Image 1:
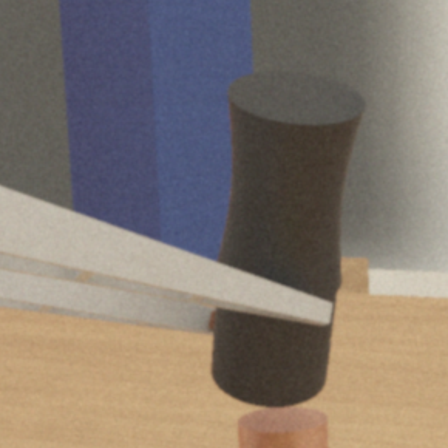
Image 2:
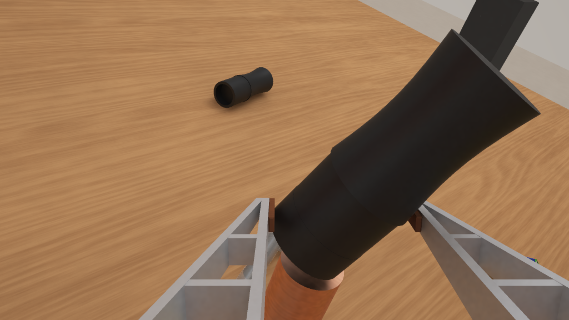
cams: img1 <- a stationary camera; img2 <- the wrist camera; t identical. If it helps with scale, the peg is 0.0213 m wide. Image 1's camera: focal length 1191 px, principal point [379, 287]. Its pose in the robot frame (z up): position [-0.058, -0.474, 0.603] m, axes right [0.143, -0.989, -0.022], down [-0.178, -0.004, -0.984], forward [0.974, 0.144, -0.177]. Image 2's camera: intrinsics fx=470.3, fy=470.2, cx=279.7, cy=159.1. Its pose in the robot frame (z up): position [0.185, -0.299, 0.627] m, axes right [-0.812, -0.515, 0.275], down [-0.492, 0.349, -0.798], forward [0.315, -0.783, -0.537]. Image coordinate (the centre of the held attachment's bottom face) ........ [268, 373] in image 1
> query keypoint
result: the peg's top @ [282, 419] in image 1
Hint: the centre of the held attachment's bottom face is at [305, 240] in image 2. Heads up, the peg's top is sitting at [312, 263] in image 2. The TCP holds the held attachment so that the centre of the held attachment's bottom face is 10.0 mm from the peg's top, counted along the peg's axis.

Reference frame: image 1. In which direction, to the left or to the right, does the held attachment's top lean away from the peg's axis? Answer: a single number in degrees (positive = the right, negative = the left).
6.6

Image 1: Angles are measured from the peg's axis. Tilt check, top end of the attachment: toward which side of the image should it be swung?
Left

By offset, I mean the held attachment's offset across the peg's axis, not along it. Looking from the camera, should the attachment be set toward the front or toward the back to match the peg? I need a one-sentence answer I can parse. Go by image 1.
It should be set toward the front.

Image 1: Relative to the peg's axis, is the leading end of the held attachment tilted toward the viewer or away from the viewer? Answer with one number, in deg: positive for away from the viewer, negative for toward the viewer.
21.0

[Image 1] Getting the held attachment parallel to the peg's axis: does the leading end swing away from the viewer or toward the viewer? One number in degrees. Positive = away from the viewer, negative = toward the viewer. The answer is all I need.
-21.0

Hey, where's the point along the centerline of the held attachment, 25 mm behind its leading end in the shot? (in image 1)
[277, 284]

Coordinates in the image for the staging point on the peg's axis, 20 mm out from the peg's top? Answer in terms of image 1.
[279, 336]

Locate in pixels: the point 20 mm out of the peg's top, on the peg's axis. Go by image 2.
[333, 218]

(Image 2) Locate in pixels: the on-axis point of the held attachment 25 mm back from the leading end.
[362, 189]

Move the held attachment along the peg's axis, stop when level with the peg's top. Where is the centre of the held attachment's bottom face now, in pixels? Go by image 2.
[296, 263]

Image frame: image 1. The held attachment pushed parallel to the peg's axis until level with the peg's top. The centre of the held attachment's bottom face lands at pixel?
[270, 414]
